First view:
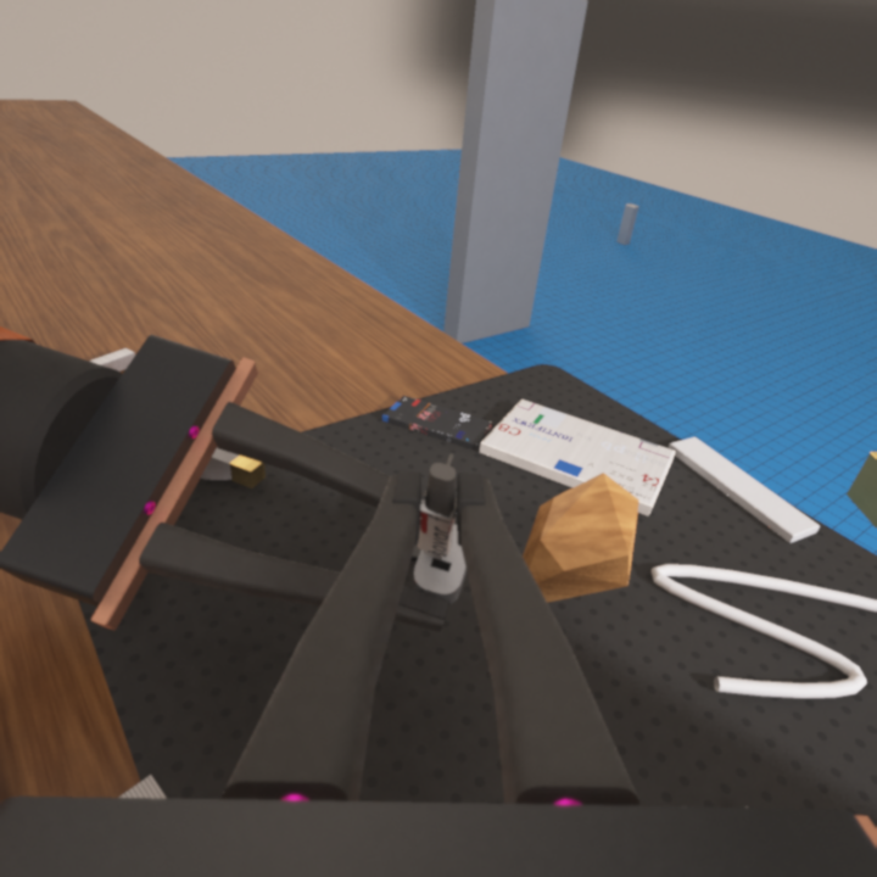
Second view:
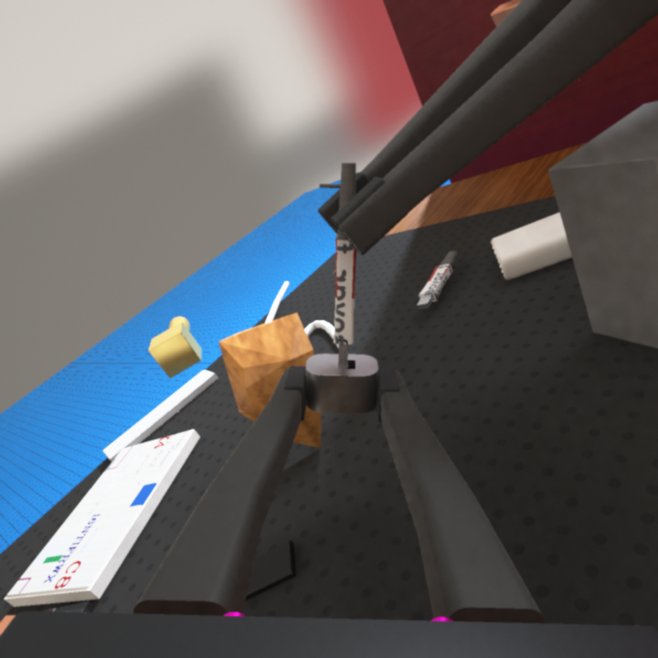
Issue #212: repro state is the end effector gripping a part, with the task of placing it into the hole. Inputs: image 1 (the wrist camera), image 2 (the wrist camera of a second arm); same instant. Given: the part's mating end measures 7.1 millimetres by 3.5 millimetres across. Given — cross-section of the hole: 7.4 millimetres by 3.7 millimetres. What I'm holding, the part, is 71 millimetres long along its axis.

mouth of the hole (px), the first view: (441,564)
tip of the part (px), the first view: (434,553)
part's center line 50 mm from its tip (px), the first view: (439,500)
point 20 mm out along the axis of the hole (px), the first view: (441,546)
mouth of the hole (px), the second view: (350,364)
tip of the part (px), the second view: (343,364)
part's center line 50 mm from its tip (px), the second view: (346,228)
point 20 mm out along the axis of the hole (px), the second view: (351,315)
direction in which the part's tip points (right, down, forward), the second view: [-0.02, 0.93, 0.37]
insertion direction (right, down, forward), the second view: [-0.01, 0.92, 0.40]
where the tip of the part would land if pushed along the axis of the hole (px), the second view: (342,368)
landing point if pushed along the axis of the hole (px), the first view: (434,554)
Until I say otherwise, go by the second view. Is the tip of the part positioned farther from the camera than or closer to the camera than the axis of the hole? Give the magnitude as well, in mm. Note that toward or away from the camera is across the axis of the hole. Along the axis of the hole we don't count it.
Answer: closer, 4 mm
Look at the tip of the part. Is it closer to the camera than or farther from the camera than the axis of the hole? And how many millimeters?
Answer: closer, 4 mm
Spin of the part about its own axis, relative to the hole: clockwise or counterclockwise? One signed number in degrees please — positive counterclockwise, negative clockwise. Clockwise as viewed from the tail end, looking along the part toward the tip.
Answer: -0.9
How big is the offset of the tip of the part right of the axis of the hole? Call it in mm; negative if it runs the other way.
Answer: -3
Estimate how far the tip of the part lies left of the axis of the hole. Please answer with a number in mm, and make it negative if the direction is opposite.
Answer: 3
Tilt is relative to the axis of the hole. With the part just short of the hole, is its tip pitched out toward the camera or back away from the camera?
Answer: Out toward the camera
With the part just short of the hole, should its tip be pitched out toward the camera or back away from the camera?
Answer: Back away from the camera
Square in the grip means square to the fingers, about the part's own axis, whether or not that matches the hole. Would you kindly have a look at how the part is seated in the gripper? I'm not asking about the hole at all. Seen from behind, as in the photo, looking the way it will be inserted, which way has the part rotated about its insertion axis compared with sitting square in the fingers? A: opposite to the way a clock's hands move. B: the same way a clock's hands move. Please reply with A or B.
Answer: B
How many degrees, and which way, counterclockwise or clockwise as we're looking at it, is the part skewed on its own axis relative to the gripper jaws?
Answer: 17.1 degrees clockwise
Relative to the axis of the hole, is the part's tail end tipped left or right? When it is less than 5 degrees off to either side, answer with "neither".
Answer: neither
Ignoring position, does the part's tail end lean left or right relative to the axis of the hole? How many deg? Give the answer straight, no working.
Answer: right, 0.6 degrees
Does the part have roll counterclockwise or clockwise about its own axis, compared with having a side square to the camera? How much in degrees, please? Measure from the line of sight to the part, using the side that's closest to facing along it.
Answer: clockwise, 0.5 degrees
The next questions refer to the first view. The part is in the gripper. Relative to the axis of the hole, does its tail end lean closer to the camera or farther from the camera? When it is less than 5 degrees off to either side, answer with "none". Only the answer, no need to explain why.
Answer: none
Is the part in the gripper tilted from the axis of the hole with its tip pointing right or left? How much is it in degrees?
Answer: left, 1.8 degrees
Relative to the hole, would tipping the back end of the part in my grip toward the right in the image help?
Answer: No
